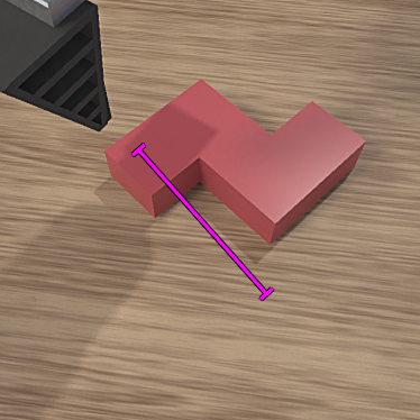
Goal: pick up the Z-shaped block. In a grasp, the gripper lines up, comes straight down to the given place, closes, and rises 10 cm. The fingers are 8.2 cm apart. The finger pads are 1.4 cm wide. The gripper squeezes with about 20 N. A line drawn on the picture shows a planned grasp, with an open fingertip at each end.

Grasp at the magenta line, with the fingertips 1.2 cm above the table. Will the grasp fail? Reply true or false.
true
